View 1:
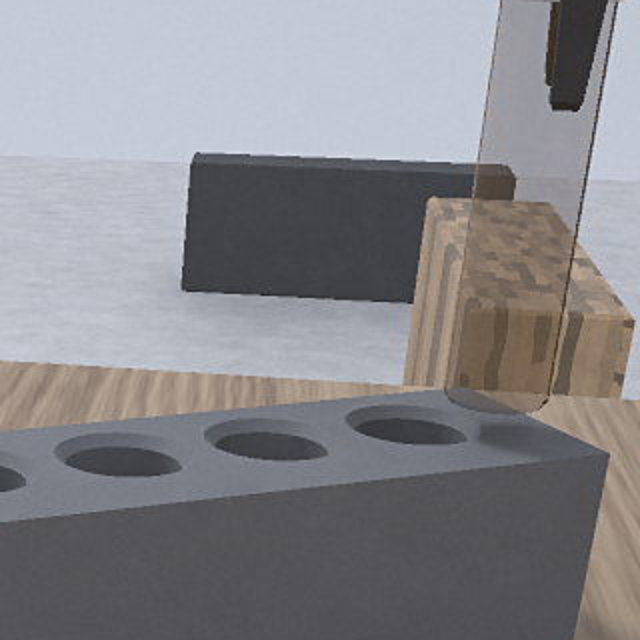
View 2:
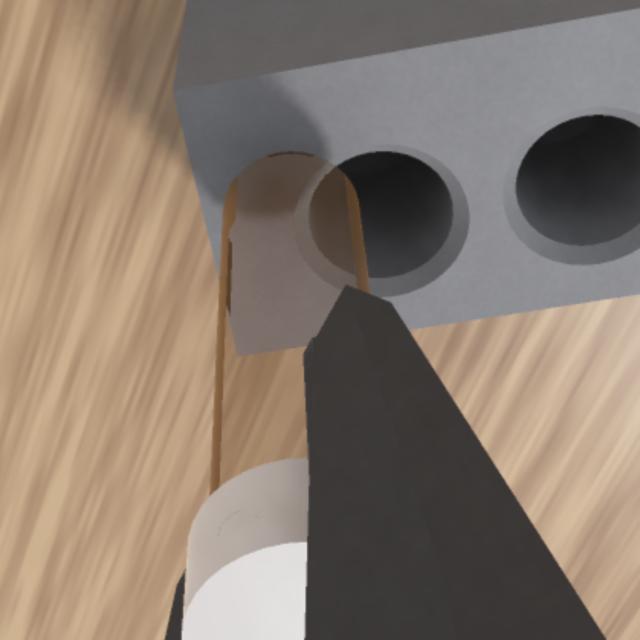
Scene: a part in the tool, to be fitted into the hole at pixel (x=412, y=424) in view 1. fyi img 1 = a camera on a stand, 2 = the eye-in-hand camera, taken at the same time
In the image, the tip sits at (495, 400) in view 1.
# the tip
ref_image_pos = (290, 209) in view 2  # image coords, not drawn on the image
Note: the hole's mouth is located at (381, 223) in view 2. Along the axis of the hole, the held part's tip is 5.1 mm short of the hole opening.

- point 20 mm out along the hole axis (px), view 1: (429, 301)
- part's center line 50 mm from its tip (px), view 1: (548, 67)
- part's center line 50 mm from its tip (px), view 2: (302, 477)
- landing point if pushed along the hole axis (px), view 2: (290, 189)
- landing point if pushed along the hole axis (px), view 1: (490, 431)
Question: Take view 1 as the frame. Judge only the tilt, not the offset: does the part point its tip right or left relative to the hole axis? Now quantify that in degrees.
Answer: 0°
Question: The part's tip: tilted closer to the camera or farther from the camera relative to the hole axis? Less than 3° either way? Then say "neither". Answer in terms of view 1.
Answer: neither
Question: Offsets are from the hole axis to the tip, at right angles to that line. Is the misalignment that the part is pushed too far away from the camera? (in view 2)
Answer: No
